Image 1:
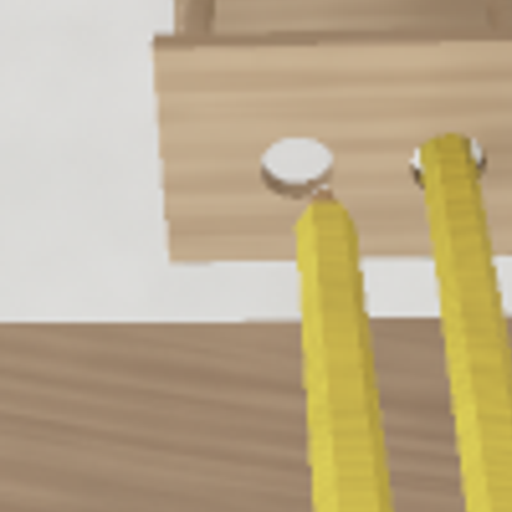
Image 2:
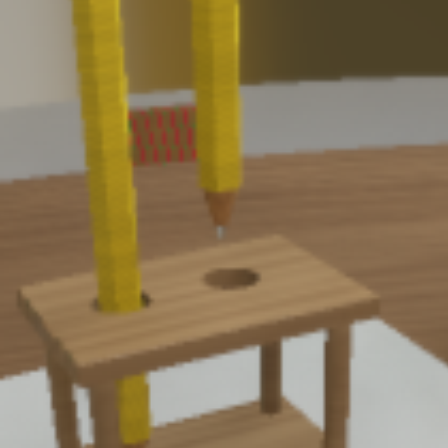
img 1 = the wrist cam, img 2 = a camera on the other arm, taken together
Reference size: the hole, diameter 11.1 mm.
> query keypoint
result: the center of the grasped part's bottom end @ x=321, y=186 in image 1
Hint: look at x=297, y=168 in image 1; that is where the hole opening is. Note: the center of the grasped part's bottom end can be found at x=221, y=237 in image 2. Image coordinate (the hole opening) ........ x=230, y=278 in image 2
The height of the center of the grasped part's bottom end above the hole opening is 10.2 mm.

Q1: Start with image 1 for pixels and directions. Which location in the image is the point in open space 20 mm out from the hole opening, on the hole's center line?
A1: x=299, y=250
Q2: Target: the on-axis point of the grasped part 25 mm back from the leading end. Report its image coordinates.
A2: x=331, y=283
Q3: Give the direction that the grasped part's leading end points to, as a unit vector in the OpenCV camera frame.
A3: [-0.04, -0.42, 0.91]
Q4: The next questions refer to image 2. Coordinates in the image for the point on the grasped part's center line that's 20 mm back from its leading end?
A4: x=218, y=135
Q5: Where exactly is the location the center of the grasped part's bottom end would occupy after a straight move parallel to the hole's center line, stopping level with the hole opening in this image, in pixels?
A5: x=223, y=288
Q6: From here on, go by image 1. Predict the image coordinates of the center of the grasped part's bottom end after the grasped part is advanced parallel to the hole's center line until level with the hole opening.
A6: x=320, y=146
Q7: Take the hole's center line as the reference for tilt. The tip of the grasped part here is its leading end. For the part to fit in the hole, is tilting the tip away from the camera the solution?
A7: No
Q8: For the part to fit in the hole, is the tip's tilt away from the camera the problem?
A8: Yes
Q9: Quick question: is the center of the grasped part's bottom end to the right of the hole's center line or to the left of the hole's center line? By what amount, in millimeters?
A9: 3.5 mm right
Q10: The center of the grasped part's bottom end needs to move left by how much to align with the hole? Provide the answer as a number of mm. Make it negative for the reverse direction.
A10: 3.5
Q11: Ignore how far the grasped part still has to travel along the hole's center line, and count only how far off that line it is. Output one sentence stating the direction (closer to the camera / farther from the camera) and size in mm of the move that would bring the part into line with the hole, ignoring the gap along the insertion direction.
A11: Move it 3.8 mm farther from the camera.
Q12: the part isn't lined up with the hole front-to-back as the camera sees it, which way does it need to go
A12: back, away from the camera
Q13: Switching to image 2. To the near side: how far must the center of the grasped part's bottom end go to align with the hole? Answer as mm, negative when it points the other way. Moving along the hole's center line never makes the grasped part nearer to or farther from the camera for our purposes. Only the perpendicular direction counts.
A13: -4.9
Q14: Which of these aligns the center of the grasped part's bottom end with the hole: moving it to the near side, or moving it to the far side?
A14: far side
